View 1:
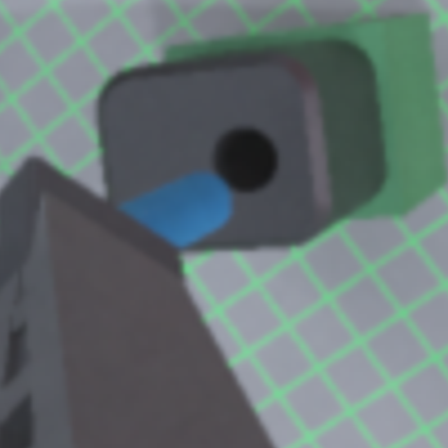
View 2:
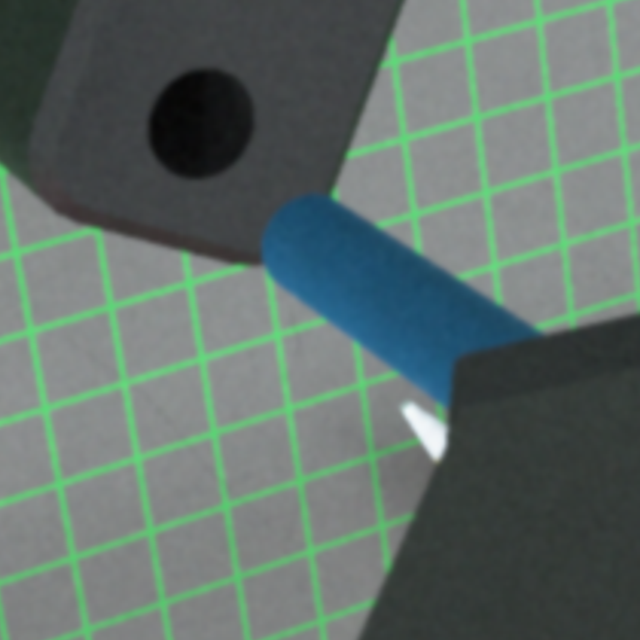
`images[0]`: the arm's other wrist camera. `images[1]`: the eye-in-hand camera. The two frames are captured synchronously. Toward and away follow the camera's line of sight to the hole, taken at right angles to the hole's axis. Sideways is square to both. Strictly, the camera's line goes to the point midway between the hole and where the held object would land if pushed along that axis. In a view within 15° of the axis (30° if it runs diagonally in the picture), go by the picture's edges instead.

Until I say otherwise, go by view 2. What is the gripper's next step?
Shift the gripped peg 3 mm to the right and 1 mm toward the top of the picture. Then slide it straight in.
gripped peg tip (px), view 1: [202, 201]
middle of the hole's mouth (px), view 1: [245, 159]
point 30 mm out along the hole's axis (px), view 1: [171, 190]
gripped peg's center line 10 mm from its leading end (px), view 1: [173, 216]
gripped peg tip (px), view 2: [309, 243]
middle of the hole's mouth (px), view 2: [201, 124]
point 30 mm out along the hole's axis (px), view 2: [376, 245]
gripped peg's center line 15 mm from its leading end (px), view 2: [406, 310]
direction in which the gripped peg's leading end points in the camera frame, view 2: [-0.44, -0.25, 0.86]
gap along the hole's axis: 25 mm
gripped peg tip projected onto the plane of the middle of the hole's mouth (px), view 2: [168, 141]
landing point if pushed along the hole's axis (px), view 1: [261, 174]
